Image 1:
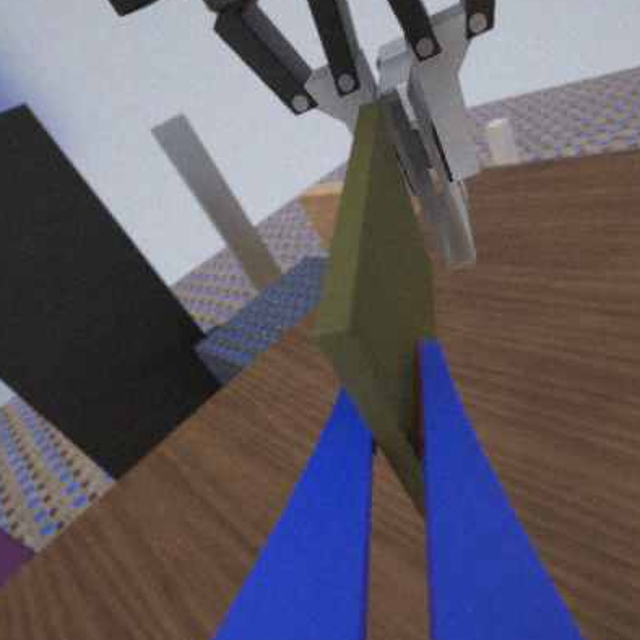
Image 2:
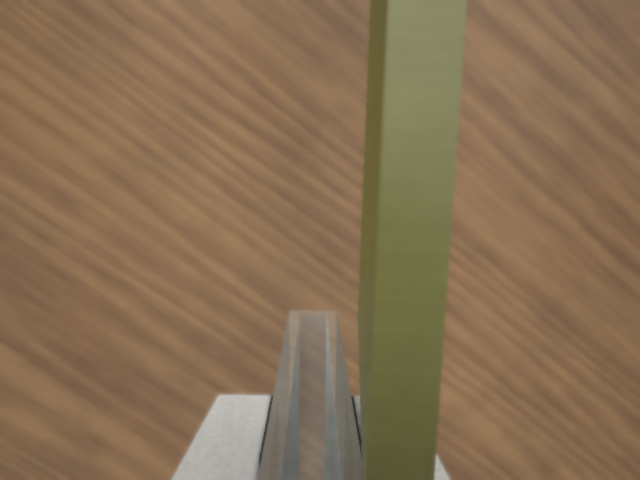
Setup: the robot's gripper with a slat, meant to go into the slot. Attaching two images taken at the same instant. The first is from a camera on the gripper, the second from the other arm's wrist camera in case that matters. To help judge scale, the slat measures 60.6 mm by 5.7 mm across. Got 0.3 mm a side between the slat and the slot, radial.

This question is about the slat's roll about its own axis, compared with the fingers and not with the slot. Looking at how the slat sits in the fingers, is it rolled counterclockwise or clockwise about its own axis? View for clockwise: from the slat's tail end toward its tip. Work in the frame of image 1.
Counterclockwise

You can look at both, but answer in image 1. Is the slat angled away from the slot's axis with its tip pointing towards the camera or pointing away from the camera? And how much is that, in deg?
0.8° towards

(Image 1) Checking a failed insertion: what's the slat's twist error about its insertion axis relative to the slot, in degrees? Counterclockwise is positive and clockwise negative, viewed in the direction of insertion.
-5.2°

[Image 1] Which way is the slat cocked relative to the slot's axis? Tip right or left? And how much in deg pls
0.7° right

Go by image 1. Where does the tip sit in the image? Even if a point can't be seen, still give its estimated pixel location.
[400, 194]

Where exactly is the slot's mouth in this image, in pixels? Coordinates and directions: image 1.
[432, 190]

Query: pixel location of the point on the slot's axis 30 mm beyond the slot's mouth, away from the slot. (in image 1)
[437, 240]

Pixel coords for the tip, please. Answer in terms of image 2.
[377, 377]

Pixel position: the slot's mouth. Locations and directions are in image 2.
[312, 371]

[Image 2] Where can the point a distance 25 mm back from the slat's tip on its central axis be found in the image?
[385, 219]

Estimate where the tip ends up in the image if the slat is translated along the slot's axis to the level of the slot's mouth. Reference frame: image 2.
[377, 380]

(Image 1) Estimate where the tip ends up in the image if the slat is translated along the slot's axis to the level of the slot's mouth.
[400, 194]

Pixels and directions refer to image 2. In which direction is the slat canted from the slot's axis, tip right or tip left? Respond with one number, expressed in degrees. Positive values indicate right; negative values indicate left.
-0.9

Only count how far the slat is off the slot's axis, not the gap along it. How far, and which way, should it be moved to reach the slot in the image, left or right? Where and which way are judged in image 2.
10.4 mm left

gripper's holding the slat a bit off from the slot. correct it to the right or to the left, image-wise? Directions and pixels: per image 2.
to the left
